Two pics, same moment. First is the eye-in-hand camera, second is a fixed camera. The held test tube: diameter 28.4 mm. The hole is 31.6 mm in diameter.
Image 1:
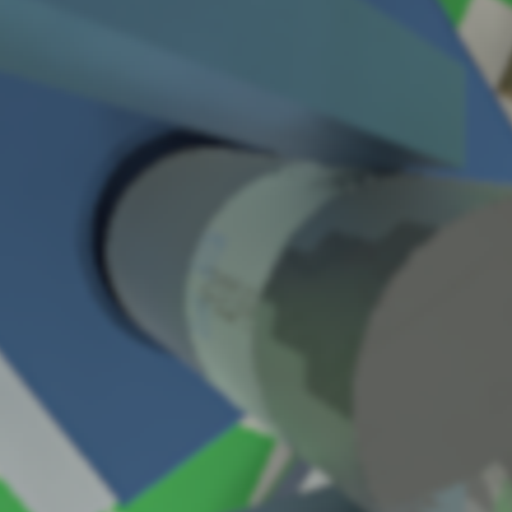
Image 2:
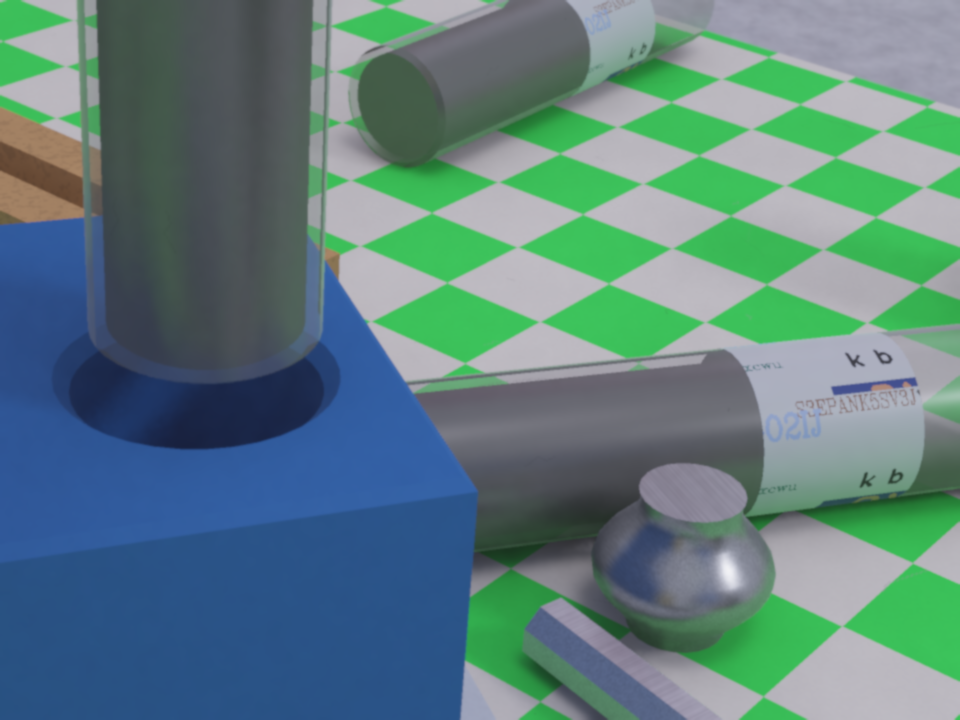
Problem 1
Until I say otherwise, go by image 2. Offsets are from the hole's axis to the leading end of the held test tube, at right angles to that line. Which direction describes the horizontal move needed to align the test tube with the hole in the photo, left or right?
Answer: Left
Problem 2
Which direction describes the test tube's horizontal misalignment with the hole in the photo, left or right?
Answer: Right
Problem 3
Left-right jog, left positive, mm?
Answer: 1.1 mm
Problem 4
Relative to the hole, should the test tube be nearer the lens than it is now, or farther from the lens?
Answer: Farther
